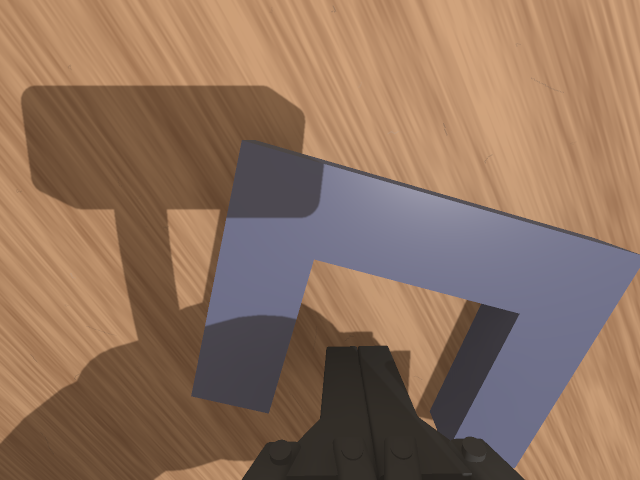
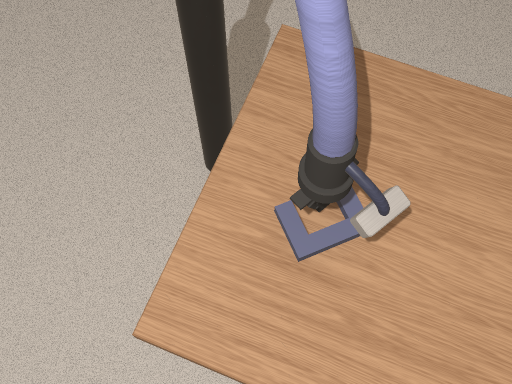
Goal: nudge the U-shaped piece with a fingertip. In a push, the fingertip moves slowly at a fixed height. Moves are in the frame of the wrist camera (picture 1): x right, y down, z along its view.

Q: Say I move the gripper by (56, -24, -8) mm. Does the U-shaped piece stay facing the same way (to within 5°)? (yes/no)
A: no

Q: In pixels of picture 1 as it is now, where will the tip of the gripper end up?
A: (542, 302)

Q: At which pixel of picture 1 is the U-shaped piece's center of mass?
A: (402, 295)

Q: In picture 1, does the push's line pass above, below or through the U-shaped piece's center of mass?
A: Below it
